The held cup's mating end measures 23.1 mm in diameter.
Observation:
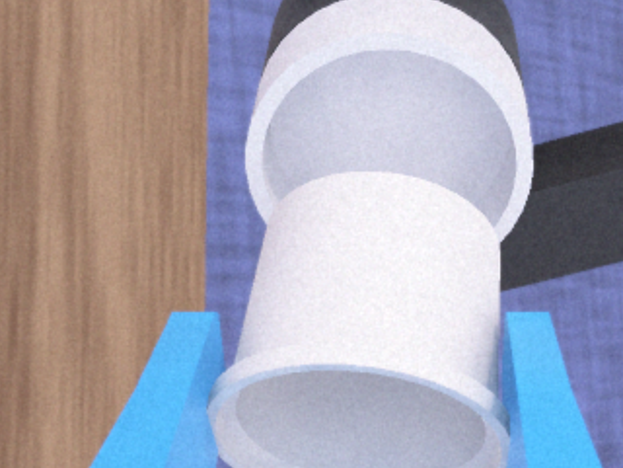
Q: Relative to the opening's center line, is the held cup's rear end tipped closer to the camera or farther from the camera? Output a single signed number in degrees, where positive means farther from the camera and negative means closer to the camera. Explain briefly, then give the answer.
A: If it were straight, the held cup would be seen about 33° from end-on
It's seen about 53° from end-on
Its rear end leans 53 - 33 = 20° farther from the camera, so its leading end points closer to the camera
Final answer: +20

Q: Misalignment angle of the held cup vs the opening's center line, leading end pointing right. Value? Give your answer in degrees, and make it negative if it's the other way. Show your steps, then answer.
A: Leading end at [383, 248]
20 mm back along its center line: [360, 426]
If it were straight, that would be at [377, 376]
The difference has a component of 15.3 px left
At about 11.34 px/mm, that's 15.3 / 11.34 = 1.3 mm
Its rear end leans asin(1.3 / 20) = 4° that way, so its leading end points right
Final answer: +4

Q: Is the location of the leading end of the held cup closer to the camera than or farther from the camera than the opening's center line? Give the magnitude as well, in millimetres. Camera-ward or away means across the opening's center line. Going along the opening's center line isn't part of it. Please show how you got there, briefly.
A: Leading end at [383, 248], opening at [389, 169]
Gap along the axis ≈ 9.1 mm
Pushed straight in, it lands at [385, 200]
Its miss has a component of 31.7 px farther from the camera
Scale that way ≈ 8.44 px/mm
Offset = 31.7 / 8.44 = 3.8 mm
Final answer: farther, 3.8 mm
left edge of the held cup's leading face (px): [267, 237]
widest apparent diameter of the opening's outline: 254 px
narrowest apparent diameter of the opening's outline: 224 px
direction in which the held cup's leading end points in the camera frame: [0.09, -0.85, 0.52]
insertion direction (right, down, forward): [0.00, -0.63, 0.78]
